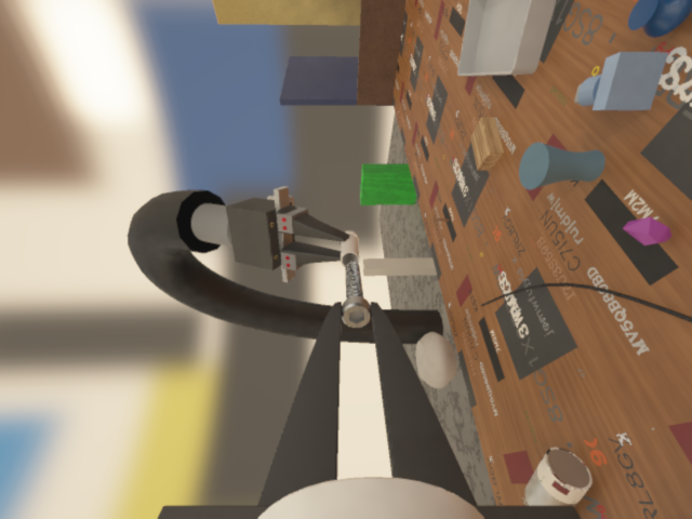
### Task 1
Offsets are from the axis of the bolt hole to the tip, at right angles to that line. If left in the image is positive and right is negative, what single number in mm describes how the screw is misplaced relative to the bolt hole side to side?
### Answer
-1.6 mm
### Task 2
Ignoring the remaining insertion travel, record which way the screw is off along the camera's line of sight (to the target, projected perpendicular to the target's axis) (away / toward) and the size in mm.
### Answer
Away, 2.2 mm
